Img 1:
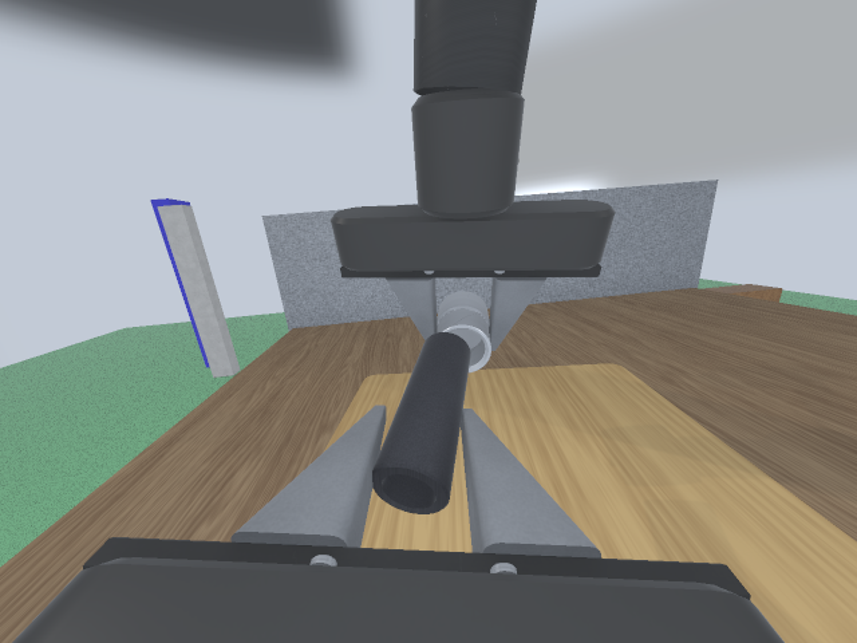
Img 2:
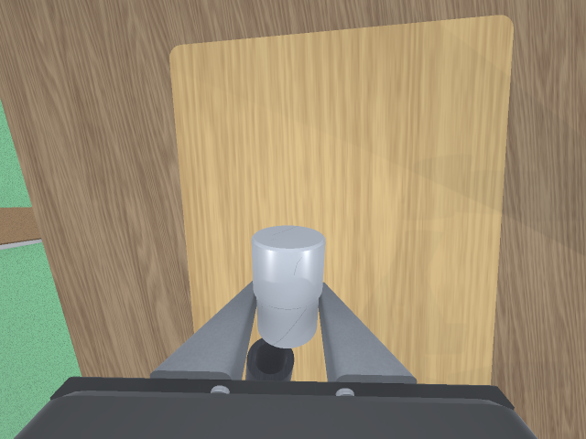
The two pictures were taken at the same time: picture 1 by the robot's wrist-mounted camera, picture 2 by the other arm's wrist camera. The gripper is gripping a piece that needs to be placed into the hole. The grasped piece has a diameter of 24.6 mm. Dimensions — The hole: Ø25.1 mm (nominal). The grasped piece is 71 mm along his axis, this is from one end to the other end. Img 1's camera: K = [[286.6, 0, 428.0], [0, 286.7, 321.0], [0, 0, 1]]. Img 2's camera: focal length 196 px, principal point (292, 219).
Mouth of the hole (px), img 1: (462, 350)
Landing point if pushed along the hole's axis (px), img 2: (270, 334)
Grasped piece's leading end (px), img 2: (270, 357)
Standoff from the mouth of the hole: 15 mm

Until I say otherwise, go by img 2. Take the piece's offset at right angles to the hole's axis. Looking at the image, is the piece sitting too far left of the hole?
Yes
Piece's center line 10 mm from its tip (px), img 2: (269, 370)
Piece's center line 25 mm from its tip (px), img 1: (437, 386)
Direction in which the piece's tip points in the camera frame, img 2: [0.13, -0.94, -0.31]
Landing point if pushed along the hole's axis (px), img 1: (447, 338)
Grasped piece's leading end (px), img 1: (446, 352)
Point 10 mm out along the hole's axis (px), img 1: (462, 360)

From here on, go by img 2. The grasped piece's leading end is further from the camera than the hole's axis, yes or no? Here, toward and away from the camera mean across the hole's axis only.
No

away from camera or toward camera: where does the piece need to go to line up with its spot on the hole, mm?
away from camera, 7 mm

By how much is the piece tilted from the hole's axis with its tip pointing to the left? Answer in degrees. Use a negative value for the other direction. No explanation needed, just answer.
-6
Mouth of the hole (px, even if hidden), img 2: (287, 322)
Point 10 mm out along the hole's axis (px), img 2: (287, 338)
